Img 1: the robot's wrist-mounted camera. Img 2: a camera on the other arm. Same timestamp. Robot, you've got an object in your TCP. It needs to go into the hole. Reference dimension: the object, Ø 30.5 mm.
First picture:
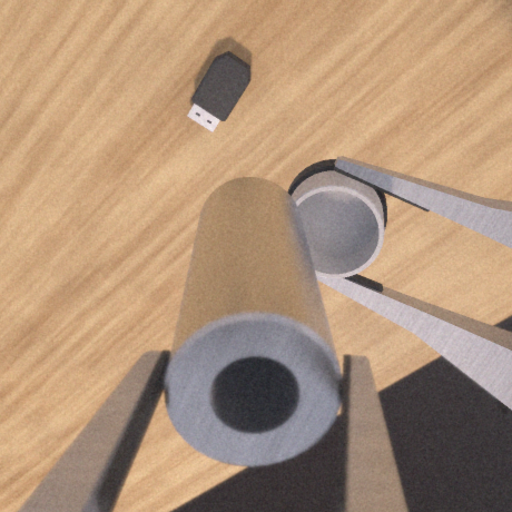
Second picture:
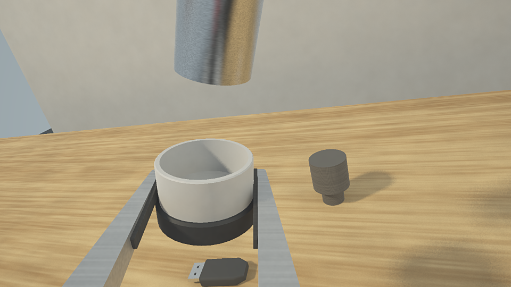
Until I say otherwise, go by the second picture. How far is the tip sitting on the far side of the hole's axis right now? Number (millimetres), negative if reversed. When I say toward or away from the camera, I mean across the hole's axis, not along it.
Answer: 26.5
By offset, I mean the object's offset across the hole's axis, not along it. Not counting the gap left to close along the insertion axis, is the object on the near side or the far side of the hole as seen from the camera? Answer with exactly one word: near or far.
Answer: far
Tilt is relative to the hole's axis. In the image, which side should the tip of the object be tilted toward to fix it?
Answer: Right
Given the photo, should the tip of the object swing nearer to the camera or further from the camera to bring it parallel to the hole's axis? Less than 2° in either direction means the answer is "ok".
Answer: Nearer
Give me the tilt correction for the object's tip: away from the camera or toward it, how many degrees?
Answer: Toward the camera, 6.7°
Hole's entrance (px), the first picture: [333, 233]
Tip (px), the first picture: [250, 227]
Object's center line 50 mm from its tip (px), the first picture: [252, 289]
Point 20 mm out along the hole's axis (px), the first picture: [331, 259]
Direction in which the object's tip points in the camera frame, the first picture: [-0.14, -0.39, 0.91]
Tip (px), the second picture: [213, 71]
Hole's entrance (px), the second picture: [204, 157]
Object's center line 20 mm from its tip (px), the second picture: [218, 18]
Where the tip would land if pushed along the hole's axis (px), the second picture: [216, 129]
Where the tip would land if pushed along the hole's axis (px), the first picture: [261, 197]
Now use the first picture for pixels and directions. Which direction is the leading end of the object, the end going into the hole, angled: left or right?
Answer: left
